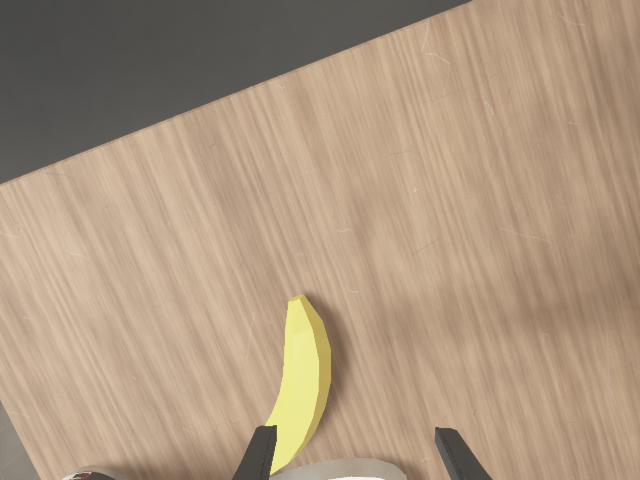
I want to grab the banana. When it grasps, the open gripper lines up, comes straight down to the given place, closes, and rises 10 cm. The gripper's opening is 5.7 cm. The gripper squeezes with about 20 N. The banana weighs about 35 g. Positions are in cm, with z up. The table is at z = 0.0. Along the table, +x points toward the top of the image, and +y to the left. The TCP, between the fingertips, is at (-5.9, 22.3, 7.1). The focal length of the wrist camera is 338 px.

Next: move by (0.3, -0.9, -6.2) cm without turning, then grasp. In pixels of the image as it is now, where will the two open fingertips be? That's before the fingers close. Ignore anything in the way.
(311, 347) and (416, 348)

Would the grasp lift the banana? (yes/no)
no

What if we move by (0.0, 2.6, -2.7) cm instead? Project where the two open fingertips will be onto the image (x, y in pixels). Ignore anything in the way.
(227, 388) and (355, 389)

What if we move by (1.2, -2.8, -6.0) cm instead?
(345, 333) and (453, 334)

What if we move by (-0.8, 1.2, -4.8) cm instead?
(267, 380) and (379, 381)

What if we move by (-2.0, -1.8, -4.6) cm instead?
(327, 406) and (441, 407)

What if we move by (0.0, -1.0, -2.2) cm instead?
(307, 395) and (441, 397)
